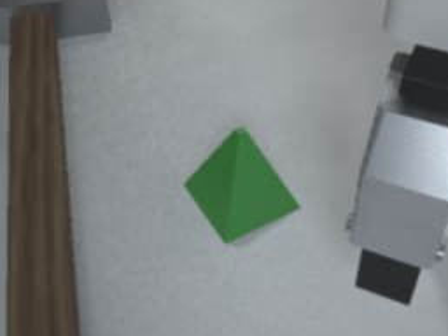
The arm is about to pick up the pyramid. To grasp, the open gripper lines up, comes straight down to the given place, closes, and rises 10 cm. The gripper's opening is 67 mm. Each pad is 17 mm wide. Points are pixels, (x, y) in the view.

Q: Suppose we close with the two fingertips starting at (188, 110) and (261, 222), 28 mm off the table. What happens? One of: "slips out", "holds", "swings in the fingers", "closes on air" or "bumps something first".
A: holds
